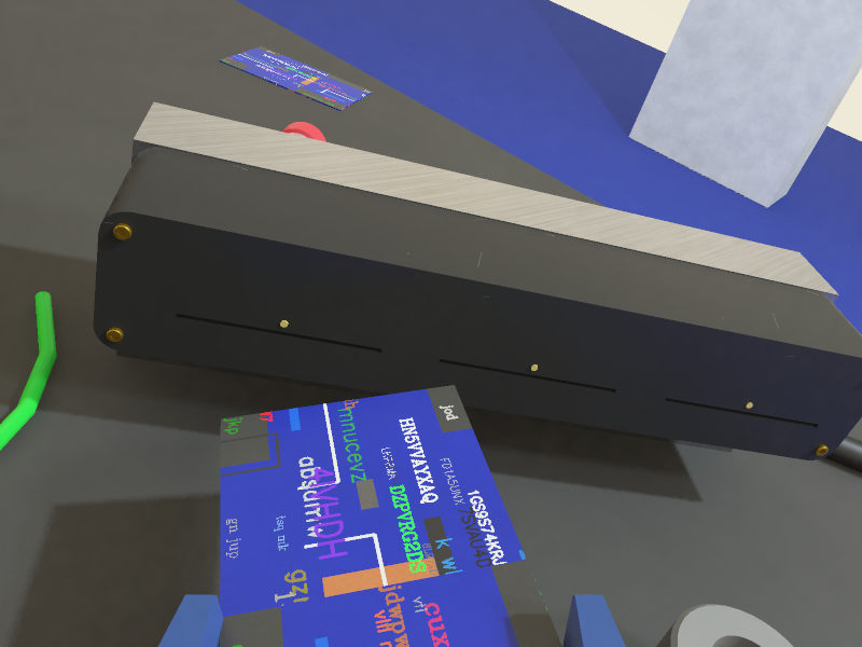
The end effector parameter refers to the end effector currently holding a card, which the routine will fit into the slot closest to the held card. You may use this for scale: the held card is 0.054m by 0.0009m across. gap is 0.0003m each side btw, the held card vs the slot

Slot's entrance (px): (281, 334)
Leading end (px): (340, 402)
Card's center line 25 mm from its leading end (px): (355, 477)
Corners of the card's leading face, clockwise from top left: (226, 417), (448, 385), (448, 388), (227, 420)
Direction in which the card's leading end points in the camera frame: [-0.22, -0.53, 0.82]
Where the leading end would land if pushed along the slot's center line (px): (340, 320)
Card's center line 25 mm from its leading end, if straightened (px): (340, 483)

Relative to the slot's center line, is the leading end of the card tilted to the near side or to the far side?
Far side

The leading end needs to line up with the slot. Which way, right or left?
Left

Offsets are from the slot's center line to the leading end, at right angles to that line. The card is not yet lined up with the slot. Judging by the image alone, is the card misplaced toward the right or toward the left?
Toward the right

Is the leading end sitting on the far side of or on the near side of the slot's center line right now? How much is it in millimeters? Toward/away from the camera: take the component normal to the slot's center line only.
6 mm to the near side

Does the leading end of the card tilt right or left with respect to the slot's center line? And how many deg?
7° left

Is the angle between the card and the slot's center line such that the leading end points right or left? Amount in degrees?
7° left

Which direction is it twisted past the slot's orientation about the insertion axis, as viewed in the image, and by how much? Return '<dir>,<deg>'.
counterclockwise,16
